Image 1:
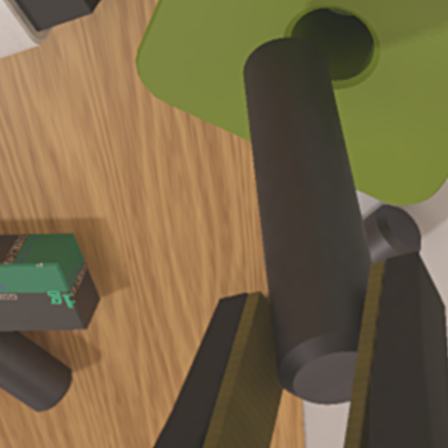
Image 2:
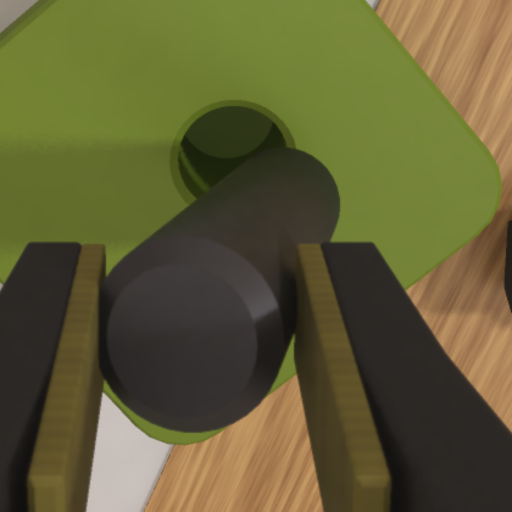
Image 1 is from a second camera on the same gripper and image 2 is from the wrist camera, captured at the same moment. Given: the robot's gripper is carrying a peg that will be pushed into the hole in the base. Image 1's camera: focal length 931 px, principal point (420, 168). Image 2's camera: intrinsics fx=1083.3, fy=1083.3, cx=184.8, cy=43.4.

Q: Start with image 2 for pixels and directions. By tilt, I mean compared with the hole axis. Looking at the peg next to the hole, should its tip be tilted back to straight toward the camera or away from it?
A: Its tip should be tilted back toward the camera.
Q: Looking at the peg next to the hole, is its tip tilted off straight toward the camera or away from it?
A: Its tip is tilted off away from the camera.
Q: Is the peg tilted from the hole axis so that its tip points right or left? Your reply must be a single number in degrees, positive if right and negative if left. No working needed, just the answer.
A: 10
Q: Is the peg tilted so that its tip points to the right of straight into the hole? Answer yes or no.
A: yes
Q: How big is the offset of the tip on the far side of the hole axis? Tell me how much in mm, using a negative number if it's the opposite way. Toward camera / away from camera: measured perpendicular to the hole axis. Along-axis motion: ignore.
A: 5.0
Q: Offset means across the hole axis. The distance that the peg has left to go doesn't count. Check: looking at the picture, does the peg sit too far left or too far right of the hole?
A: Too far right
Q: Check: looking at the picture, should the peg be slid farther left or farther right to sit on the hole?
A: Farther left
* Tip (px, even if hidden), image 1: (285, 66)
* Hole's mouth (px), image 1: (331, 48)
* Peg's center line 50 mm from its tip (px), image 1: (316, 250)
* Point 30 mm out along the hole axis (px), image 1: (310, 132)
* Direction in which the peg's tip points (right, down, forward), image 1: [-0.20, -0.68, 0.71]
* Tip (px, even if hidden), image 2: (285, 201)
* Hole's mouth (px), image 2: (233, 161)
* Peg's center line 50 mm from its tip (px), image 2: (230, 274)
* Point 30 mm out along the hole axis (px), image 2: (243, 231)
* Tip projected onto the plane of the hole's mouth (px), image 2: (280, 183)
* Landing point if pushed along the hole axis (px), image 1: (292, 44)
